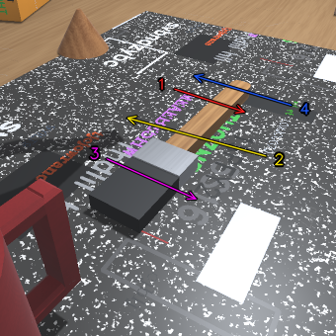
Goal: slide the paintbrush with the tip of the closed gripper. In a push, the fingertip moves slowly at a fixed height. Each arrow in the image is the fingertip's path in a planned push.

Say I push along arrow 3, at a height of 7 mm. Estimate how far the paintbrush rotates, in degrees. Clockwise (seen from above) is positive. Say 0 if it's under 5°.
-32

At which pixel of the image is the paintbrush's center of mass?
(180, 147)

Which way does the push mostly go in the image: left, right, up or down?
right

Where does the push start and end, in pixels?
From (106, 158) to (195, 198)
